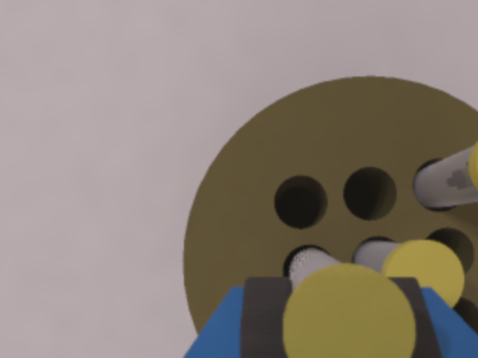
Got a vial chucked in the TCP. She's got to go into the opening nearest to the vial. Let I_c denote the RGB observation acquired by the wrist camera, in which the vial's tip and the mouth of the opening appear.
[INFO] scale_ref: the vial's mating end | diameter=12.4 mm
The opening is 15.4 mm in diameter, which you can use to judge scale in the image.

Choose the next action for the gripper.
It's lined up and straight, so slide it straight in.

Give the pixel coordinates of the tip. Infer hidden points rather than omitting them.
[311, 270]

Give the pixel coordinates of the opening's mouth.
[309, 271]

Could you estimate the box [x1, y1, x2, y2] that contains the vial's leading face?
[292, 250, 331, 289]

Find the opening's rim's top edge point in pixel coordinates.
[309, 244]

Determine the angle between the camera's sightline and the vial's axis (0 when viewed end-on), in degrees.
4

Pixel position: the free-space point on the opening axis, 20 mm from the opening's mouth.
[312, 276]

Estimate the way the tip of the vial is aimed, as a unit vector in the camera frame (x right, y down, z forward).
[0.00, -0.02, 1.00]

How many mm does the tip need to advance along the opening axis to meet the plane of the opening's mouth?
Can't tell exactly when looking along the axis: roughly 0 to 12 mm. A side view would help.

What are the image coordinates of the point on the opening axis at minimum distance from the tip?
[309, 271]

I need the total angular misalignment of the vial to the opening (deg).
0
